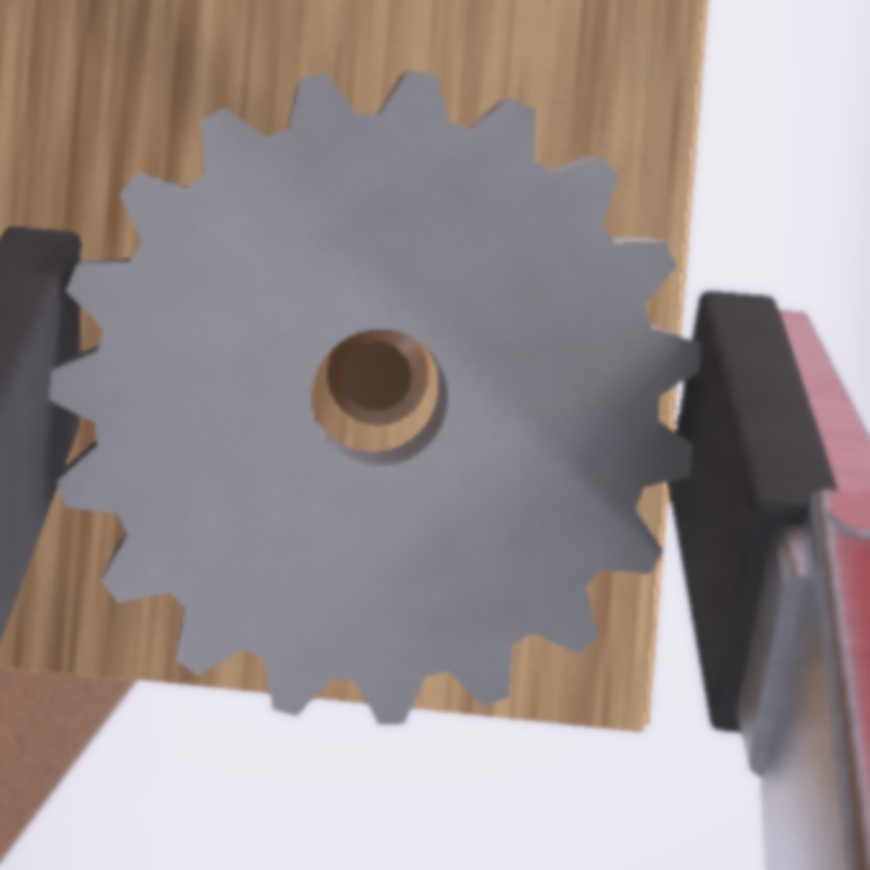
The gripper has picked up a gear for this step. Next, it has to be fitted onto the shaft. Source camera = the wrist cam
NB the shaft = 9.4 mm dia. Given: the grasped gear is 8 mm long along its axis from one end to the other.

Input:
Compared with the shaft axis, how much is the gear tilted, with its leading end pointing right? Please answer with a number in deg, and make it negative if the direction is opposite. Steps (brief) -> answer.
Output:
Leading end at (372, 386)
10 mm back along its center line: (381, 401)
If it were straight, that would be at (364, 399)
The difference has a component of 16.8 px right
At about 12.09 px/mm, that's 16.8 / 12.09 = 1.4 mm
Its tail end leans asin(1.4 / 10) = 8° that way, so its leading end points left
Answer: -8

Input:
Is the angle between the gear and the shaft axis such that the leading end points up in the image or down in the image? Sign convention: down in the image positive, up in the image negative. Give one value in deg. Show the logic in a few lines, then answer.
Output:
Leading end at (372, 386)
10 mm back along its center line: (381, 401)
If it were straight, that would be at (364, 399)
The difference has a component of 1.3 px down in the image
At about 12.14 px/mm, that's 1.3 / 12.14 = 0.1 mm
Its tail end leans asin(0.1 / 10) = 1° that way, so its leading end points up in the image
Answer: -1

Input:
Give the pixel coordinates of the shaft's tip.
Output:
(376, 376)

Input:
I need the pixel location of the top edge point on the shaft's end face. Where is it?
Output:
(376, 341)

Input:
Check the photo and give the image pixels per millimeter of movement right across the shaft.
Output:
11.0

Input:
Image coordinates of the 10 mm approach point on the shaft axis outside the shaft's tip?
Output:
(369, 388)

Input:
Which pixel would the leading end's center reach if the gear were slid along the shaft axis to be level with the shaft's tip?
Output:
(376, 380)

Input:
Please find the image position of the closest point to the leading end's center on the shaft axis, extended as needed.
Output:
(373, 381)
